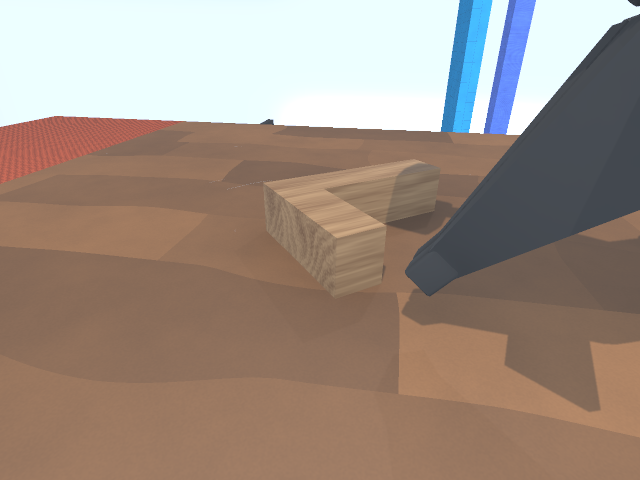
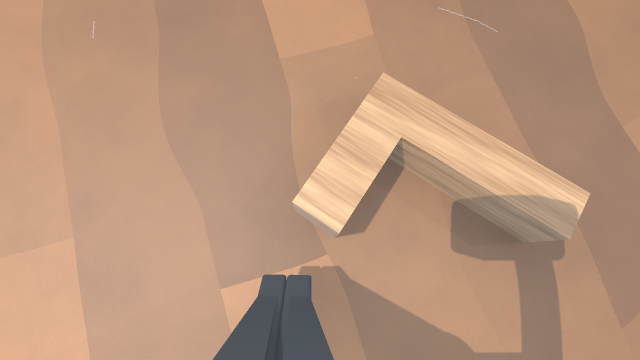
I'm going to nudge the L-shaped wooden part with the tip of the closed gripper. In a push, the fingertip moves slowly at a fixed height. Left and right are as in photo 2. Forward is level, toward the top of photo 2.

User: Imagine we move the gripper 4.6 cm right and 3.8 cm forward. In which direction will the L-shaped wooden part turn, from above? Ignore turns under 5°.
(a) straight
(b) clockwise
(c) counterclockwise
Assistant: a
